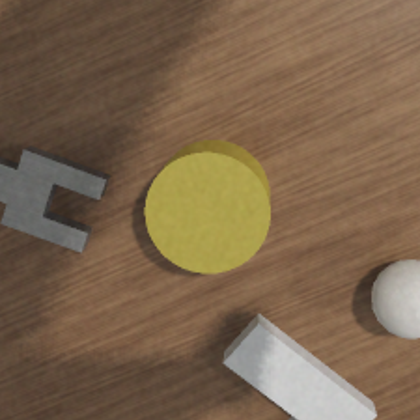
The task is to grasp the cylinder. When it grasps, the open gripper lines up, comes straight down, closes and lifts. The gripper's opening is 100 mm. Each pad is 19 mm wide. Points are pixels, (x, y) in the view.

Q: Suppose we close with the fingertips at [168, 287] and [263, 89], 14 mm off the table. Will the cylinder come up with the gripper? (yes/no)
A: yes
